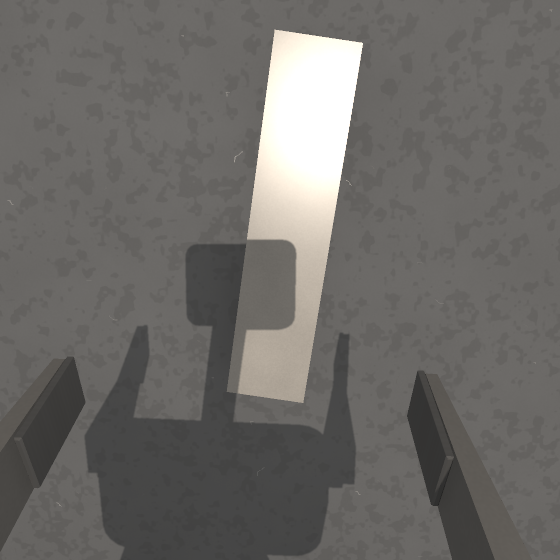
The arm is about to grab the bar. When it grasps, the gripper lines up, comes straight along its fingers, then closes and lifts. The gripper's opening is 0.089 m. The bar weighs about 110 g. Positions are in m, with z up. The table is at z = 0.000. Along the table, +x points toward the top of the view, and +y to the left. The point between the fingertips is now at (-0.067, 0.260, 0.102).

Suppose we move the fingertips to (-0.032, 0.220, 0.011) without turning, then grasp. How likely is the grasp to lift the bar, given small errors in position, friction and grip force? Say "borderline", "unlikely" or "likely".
borderline

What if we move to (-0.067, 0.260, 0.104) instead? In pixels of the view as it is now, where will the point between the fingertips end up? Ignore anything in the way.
(244, 389)

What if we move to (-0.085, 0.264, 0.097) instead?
(232, 437)

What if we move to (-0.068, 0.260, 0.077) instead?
(252, 357)

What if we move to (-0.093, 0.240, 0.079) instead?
(312, 433)

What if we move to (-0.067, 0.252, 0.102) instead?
(272, 386)

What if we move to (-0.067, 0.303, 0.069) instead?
(128, 345)

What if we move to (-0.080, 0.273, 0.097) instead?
(200, 422)

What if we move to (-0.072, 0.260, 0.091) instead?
(249, 388)
